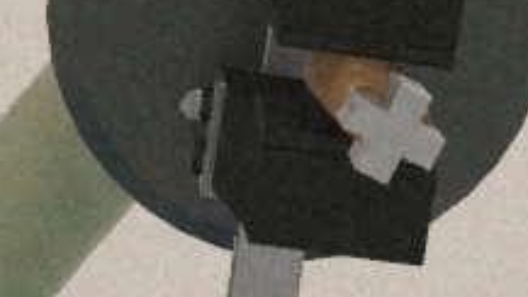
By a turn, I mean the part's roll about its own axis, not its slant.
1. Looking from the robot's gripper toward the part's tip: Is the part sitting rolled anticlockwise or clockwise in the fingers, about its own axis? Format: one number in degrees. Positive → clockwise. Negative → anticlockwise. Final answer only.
-19

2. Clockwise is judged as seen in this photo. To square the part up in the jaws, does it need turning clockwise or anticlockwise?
Anticlockwise

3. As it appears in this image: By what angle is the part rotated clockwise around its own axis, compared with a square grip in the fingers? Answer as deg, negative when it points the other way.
19
